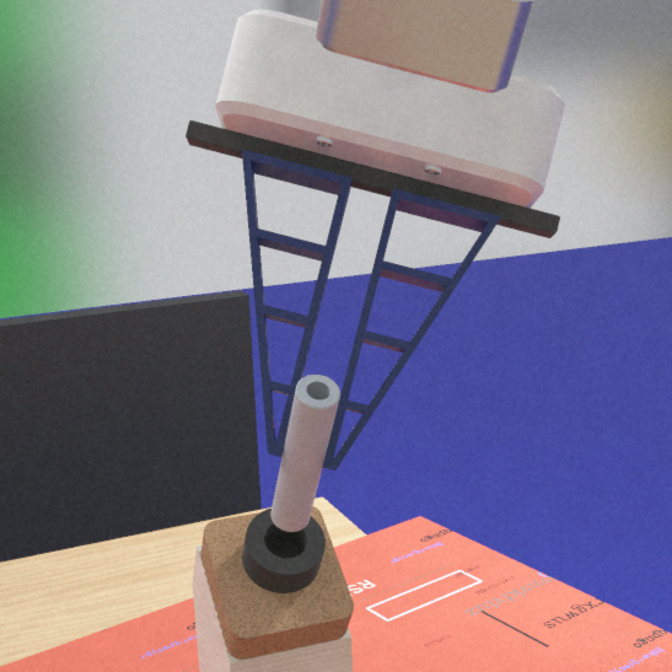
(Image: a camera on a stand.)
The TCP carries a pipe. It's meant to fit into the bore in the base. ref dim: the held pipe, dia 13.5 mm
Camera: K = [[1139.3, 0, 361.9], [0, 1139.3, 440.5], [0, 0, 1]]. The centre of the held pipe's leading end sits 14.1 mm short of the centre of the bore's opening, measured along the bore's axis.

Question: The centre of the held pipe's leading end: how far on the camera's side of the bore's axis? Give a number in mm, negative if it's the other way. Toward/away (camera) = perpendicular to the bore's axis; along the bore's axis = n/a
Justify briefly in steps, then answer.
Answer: Tip at (290, 515), bore at (285, 539)
Gap along the axis ≈ 14.1 mm
Pushed straight in, it lands at (285, 537)
Its miss has a component of 1.7 px further from the camera
Scale that way ≈ 2.36 px/mm
Offset = 1.7 / 2.36 = 0.7 mm
So: -0.7
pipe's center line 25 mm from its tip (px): (299, 472)
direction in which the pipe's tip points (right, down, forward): [-0.18, 0.61, 0.77]
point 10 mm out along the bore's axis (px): (289, 524)
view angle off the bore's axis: 34°
